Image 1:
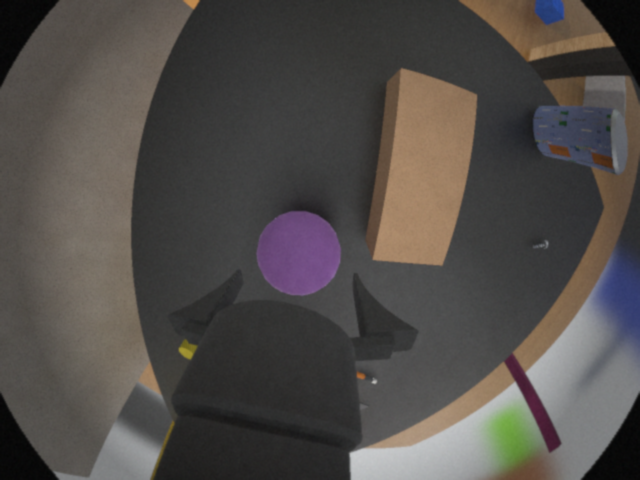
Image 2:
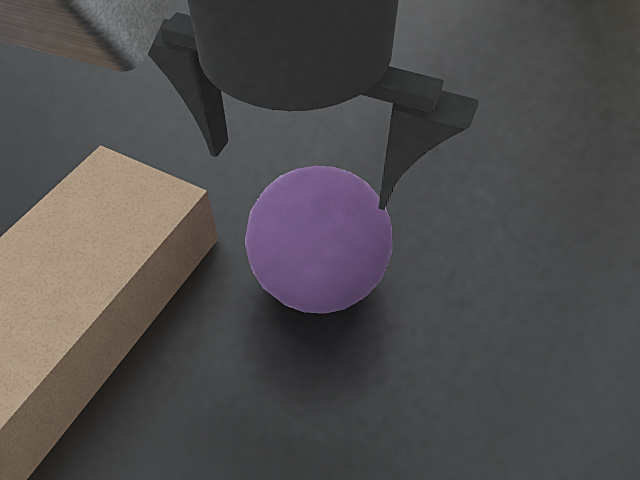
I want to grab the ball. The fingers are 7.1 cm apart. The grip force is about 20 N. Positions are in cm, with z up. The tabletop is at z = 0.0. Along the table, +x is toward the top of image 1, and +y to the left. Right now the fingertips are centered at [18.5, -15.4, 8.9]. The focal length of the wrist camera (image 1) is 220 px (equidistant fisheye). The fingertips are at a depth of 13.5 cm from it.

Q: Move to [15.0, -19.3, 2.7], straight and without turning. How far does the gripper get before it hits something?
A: About 2.9 cm

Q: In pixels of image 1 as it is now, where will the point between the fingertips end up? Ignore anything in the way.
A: [346, 274]
